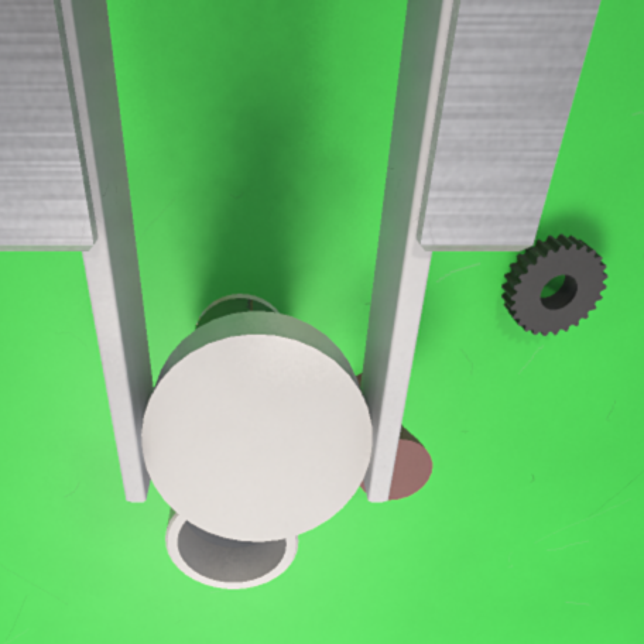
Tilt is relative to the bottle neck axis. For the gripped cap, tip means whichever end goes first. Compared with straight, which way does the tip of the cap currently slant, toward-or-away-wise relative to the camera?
Away from the camera
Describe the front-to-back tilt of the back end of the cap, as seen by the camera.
Leaning toward the camera
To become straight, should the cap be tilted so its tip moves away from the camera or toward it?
It should be tilted so its tip moves toward the camera.
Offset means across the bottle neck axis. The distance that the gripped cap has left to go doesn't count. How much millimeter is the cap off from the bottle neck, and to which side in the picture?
4.4 mm to the right
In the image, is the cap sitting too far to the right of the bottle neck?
Yes
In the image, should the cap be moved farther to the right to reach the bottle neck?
No
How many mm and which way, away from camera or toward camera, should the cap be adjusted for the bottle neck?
41.9 mm away from the camera.
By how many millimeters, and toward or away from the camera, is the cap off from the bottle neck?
41.9 mm toward the camera.
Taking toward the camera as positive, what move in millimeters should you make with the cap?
-41.9 mm
